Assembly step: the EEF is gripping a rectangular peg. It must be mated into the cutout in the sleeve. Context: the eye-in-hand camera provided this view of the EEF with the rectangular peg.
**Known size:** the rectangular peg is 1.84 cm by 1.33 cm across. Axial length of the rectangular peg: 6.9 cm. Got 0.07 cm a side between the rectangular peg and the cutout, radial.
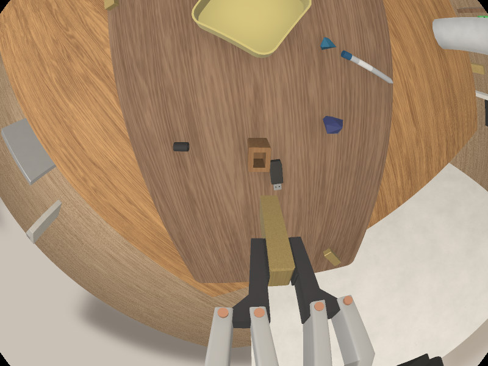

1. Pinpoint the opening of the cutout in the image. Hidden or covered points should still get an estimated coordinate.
x=259, y=160
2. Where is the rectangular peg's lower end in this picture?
x=267, y=204
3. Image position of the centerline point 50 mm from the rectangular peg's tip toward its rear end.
x=276, y=252
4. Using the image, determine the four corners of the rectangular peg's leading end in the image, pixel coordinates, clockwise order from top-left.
x=261, y=195, x=275, y=195, x=273, y=211, x=260, y=212
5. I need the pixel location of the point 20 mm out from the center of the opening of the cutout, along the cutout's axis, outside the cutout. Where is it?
x=260, y=167
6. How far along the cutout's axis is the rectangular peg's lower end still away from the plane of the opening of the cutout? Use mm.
Can't tell exactly from this far: roughly 77 to 100 mm. A closer look would help.
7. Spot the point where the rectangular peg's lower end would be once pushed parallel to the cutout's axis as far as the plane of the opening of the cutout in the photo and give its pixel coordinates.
x=260, y=163
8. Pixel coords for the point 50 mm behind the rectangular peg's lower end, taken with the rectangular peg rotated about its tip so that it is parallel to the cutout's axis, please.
x=276, y=252
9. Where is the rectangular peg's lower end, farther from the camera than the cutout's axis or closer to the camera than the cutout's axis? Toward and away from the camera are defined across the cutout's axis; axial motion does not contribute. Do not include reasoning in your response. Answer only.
Farther
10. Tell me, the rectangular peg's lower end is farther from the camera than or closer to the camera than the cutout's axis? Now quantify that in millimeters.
Farther, 4 mm
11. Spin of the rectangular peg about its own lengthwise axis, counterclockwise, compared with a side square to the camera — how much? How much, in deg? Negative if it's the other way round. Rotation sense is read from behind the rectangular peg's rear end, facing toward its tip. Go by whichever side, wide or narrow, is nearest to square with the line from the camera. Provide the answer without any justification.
-12
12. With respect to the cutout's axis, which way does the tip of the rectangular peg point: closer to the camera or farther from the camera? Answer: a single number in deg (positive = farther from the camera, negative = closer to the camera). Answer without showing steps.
0
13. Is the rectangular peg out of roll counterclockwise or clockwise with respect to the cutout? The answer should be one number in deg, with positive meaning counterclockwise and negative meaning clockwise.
0
